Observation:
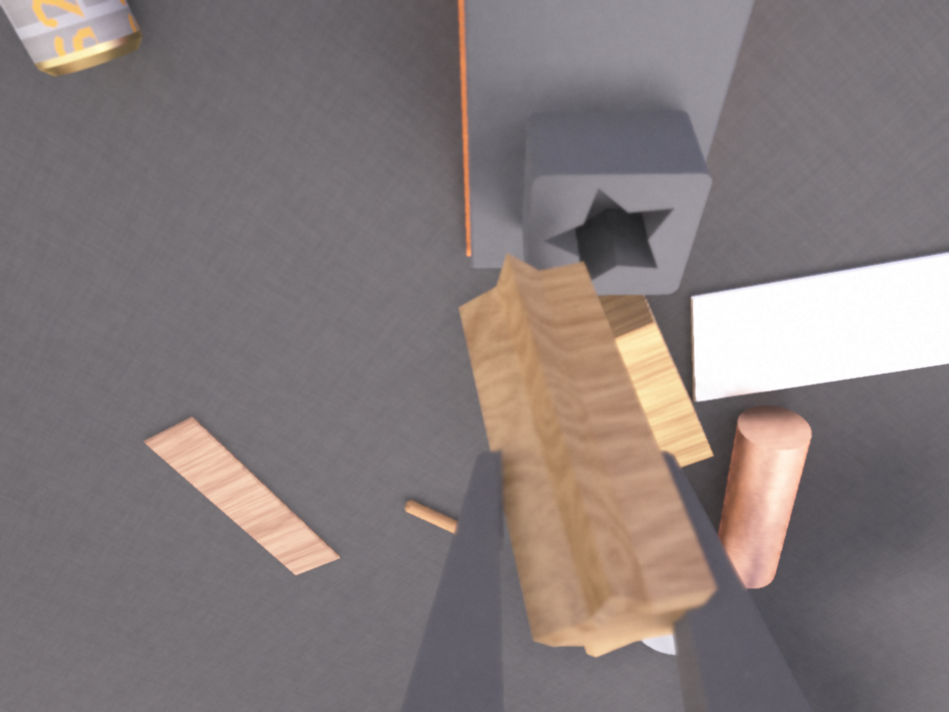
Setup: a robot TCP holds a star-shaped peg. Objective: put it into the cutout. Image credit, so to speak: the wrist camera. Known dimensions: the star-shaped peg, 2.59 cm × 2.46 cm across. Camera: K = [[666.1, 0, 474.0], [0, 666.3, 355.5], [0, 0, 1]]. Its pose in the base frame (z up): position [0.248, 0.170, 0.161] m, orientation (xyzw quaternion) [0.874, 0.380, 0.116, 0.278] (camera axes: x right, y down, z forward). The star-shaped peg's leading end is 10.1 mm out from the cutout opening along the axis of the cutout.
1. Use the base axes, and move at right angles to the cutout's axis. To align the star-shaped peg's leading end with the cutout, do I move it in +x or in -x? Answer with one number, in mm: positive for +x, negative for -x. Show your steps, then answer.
Move right ≈ 18.6 mm, along [0.54, 0.84, 0.05]
Move away from the camera ≈ -1.8 mm, along [0.82, -0.50, -0.28]
x: 18.6 × 0.54 + -1.8 × 0.82 = 8.6 mm
=> 8.6

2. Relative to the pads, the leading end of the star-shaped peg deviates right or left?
left

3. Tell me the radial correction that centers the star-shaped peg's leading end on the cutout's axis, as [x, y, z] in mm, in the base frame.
[8.5, 16.6, 1.5]

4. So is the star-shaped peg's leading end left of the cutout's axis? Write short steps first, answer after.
Leading end at [524, 294], cutout at [611, 240]
Gap along the axis ≈ 10.1 mm
Pushed straight in, it lands at [522, 259]
Its miss has a component of 90.3 px left
Scale that way ≈ 4.86 px/mm
Offset = 90.3 / 4.86 = 18.6 mm
=> yes

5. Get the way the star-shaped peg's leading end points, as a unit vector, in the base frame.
[-0.32, 0.05, -0.95]

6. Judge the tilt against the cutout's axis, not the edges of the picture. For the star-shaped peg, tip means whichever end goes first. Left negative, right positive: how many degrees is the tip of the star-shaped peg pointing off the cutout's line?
-10°

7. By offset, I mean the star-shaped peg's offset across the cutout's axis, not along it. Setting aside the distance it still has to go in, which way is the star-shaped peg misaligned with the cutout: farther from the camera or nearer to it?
Farther

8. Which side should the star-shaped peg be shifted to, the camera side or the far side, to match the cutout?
The camera side, 1.8 mm.

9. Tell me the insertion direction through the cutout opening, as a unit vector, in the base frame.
[-0.21, 0.19, -0.96]
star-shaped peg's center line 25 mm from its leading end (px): [555, 393]
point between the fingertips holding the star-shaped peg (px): [573, 457]
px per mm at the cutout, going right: 5.0
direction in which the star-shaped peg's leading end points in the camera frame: [-0.17, -0.76, 0.62]
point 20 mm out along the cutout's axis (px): [624, 313]
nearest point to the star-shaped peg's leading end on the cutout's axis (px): [617, 275]
